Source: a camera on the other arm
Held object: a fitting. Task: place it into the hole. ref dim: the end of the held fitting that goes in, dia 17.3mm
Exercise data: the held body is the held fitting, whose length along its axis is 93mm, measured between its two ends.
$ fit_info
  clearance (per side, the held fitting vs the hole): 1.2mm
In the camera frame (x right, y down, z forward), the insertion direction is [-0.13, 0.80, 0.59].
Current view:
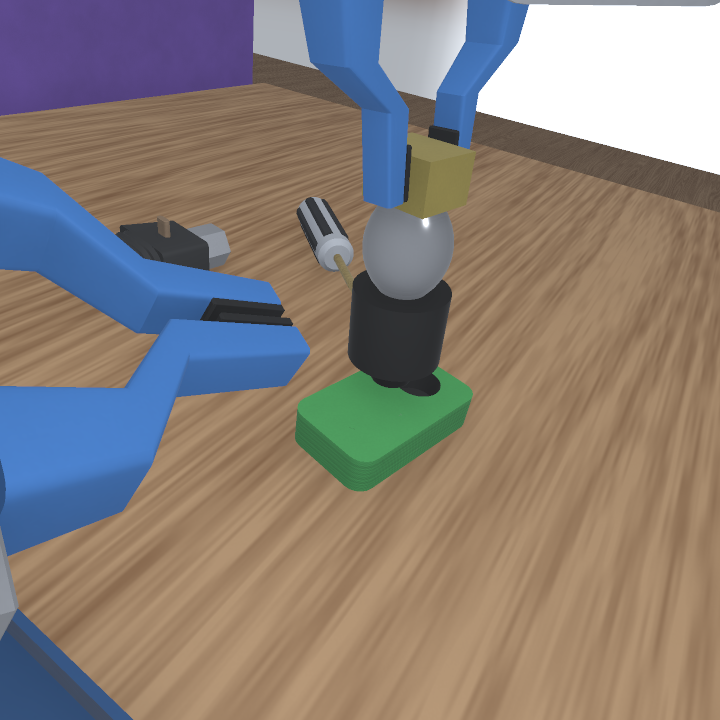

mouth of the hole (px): (417, 381)
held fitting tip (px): (390, 376)
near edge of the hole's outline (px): (415, 395)
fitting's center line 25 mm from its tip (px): (397, 325)
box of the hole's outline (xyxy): [394, 367, 440, 396]
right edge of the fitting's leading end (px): (409, 379)
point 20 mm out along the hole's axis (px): (427, 343)
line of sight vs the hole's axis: 54 degrees
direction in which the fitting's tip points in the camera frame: [-0.07, 0.81, 0.58]
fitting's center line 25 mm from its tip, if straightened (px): (401, 326)
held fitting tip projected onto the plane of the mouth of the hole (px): (389, 379)
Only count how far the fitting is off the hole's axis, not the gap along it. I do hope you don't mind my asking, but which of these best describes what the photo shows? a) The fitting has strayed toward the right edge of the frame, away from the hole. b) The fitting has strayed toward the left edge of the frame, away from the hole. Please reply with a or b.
b
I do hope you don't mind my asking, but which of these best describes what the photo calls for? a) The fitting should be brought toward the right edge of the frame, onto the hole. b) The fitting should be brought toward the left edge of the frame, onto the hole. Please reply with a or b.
a
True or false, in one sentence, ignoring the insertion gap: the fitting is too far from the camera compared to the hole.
False, it is not too far from the camera.
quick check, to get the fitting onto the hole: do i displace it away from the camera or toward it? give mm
away from the camera, 3.3 mm
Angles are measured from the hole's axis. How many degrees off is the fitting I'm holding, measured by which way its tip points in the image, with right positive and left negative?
4°
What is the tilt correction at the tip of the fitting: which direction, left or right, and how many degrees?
Left, 4°
